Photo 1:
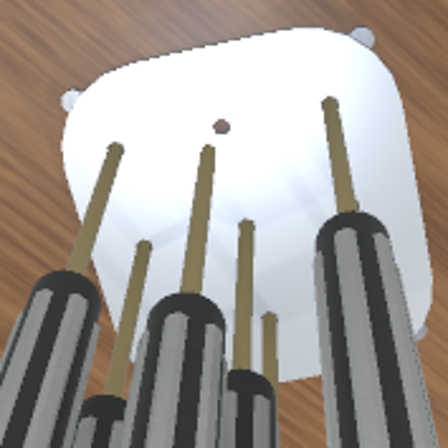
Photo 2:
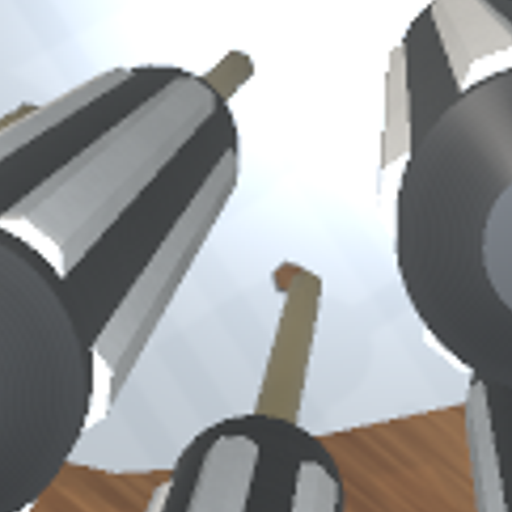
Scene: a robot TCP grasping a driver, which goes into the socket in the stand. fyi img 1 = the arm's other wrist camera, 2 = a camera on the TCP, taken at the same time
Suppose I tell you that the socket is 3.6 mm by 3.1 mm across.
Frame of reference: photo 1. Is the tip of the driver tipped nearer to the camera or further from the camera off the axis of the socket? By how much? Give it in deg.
0°

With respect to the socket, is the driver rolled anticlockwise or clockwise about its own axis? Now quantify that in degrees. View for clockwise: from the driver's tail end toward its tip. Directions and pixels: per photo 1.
Unclear from this view: probably between 21° clockwise and 11° anticlockwise. A closer look or another angle would help.

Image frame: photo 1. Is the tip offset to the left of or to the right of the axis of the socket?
left

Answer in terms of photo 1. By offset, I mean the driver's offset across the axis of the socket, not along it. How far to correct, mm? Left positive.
-2.1 mm
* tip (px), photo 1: (208, 150)
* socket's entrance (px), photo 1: (221, 127)
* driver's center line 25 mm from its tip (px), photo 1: (202, 199)
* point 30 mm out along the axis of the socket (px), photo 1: (216, 181)
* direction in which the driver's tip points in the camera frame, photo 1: [0.00, -0.52, 0.86]
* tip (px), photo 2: (306, 285)
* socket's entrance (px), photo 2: (289, 279)
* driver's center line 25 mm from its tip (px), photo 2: (293, 340)
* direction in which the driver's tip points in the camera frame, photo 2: [0.01, -0.32, 0.95]
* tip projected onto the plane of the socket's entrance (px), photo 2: (310, 266)
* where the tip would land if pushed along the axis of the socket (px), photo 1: (210, 133)

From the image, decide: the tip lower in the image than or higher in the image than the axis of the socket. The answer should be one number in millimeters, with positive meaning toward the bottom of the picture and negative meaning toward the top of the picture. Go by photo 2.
-1.4
